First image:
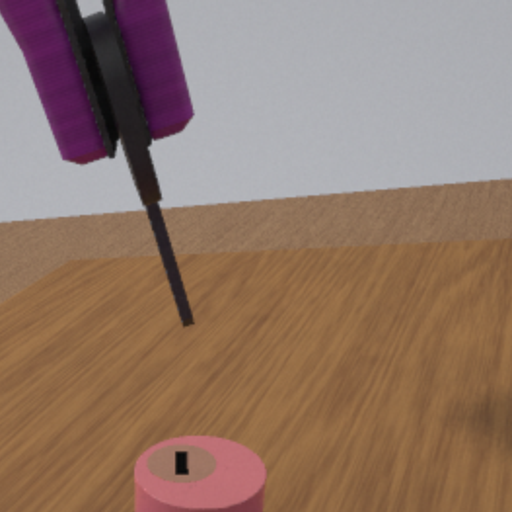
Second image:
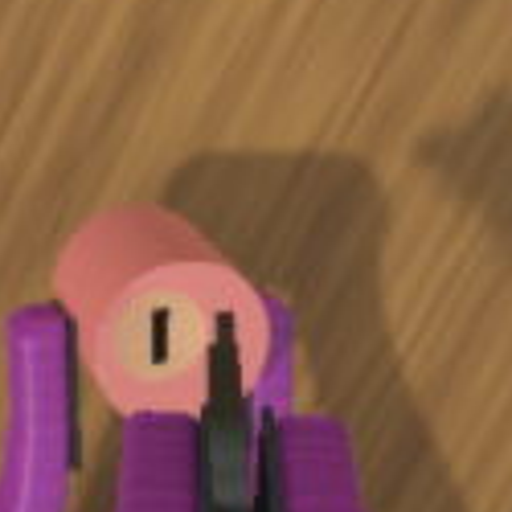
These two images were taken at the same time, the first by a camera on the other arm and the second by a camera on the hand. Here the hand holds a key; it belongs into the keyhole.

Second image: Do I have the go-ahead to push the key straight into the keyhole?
No. Tilt the key's back end 17° right and 5° up in the image, pivoting on its tip. Turn it 7° clockwise, as seen from its back end. Move the key 1.4 mm left and 12.4 mm down in the image. Then push it straight in.
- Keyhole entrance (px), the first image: [181, 462]
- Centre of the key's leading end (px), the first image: [187, 323]
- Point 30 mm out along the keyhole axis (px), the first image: [184, 326]
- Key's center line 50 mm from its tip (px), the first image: [103, 48]
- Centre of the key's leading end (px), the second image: [225, 319]
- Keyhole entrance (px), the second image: [159, 336]
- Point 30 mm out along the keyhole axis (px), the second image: [223, 421]
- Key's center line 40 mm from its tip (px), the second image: [234, 492]
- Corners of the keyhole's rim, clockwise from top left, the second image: [151, 308], [169, 307], [168, 362], [150, 364]
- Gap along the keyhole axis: 25.9 mm
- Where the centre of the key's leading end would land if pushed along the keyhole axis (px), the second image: [169, 256]
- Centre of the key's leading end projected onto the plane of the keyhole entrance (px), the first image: [185, 432]
